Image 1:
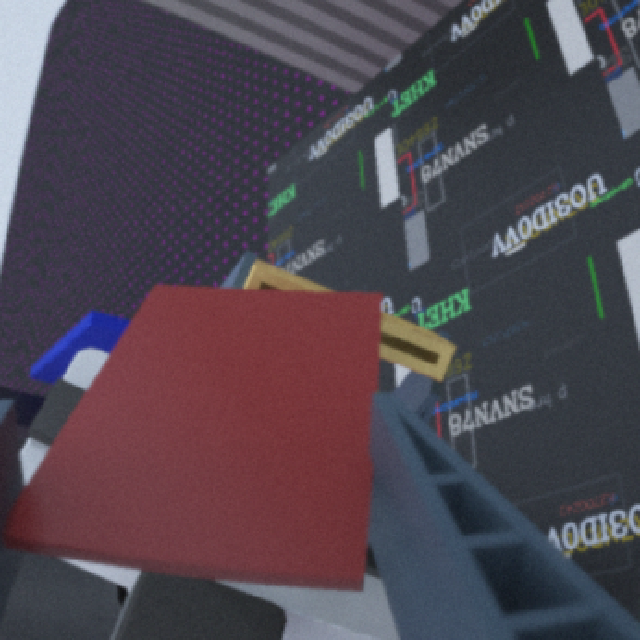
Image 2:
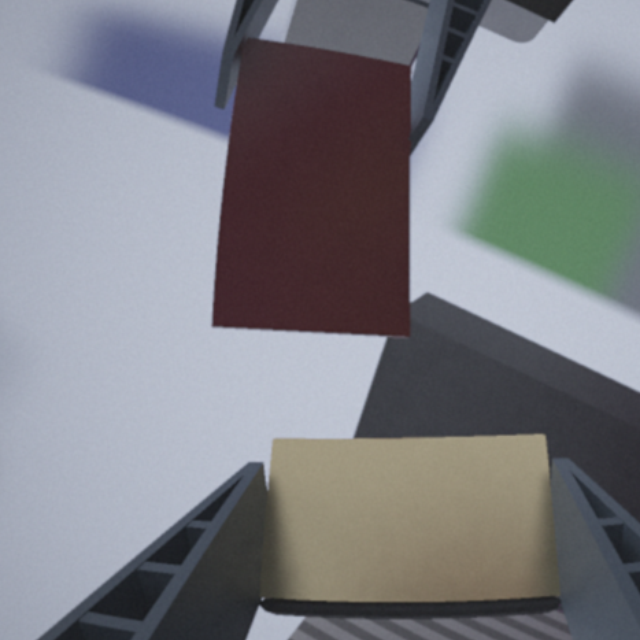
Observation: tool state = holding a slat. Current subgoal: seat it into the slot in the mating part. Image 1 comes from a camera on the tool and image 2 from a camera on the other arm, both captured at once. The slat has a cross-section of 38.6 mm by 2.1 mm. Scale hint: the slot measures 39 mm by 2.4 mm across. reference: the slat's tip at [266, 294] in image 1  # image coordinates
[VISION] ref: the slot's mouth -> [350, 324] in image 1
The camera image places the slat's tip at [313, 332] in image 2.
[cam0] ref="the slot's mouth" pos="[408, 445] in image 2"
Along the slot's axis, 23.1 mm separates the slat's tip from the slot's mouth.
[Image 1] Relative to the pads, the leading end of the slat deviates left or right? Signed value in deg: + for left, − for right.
-12.3

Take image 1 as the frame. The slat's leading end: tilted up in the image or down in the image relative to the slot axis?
up

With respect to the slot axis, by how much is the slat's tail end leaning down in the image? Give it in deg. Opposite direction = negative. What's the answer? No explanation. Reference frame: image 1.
21.7

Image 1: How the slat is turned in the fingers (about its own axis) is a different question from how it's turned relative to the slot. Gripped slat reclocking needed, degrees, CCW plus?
-1.9°

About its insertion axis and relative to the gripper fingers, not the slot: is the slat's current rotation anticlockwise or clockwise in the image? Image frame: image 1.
anticlockwise

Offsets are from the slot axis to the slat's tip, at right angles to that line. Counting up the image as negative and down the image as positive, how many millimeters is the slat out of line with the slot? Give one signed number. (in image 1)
-7.8 mm

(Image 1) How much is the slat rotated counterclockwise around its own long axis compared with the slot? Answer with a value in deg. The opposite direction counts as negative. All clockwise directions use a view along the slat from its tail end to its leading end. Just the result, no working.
22.8

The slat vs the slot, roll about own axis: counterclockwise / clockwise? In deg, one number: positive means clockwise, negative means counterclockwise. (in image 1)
-22.8

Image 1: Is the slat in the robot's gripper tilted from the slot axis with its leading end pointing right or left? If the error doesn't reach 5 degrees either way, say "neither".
right

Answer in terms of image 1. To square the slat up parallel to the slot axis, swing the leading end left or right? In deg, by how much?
left, 8.5 degrees
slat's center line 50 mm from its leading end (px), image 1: [198, 487]
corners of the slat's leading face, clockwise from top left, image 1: [155, 284], [382, 292], [382, 303], [156, 294]
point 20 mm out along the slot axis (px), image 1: [361, 337]
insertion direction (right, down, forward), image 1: [0.03, 0.02, 1.00]
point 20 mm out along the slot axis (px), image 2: [408, 342]
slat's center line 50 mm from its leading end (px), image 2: [325, 100]
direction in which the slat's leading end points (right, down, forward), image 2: [0.01, 0.99, -0.17]
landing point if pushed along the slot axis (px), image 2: [302, 447]
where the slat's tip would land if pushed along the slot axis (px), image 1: [267, 285]
